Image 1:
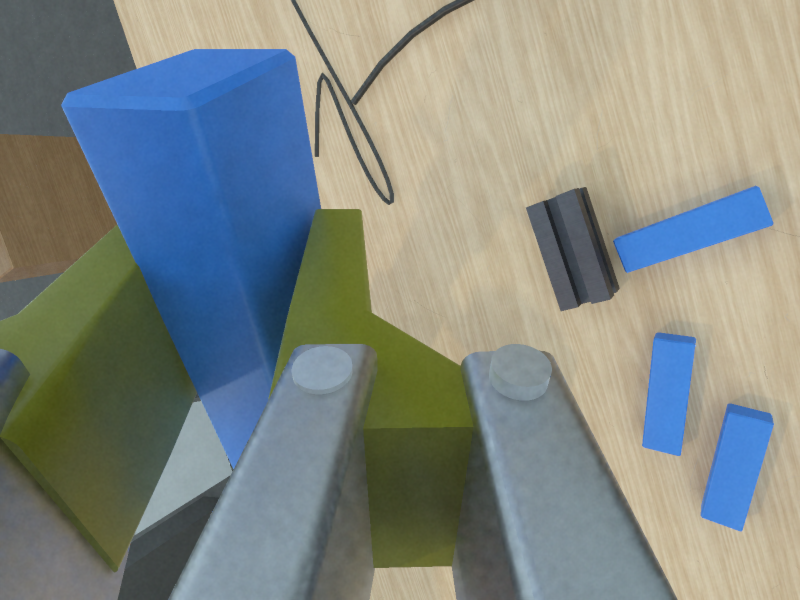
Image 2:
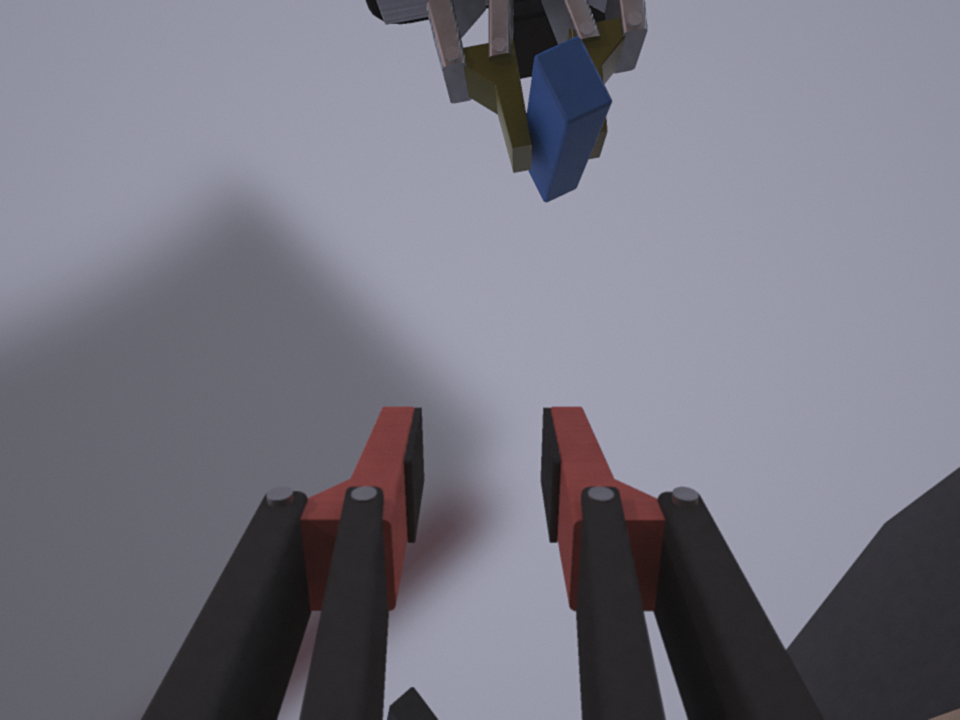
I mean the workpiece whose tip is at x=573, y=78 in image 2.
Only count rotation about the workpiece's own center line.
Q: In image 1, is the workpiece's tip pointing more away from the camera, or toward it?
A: Away
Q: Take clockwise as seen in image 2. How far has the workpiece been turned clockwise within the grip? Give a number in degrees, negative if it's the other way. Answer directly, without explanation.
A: -16
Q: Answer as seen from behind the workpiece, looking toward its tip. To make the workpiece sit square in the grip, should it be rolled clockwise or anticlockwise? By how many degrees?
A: Anticlockwise, 16 degrees
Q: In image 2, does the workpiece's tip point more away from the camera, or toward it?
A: Toward
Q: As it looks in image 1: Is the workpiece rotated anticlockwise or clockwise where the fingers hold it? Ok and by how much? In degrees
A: Clockwise, 16 degrees
